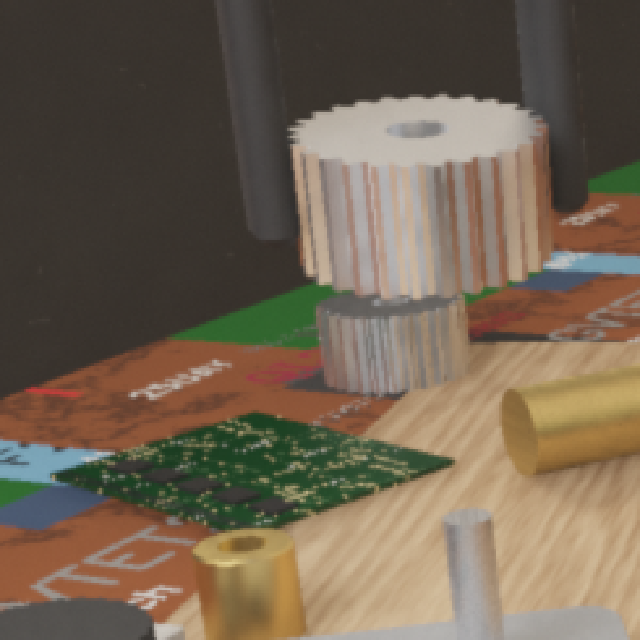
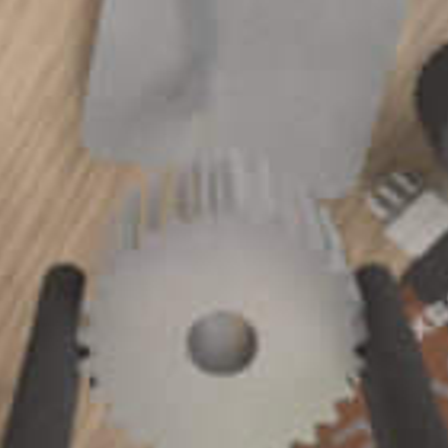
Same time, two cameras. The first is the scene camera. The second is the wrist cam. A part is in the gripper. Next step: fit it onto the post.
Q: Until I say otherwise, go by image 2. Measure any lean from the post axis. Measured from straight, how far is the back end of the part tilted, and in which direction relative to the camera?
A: 7°, toward the camera
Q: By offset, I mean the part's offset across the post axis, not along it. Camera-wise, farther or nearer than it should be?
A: Farther
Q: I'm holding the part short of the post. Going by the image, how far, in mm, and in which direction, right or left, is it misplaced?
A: 1.2 mm, right
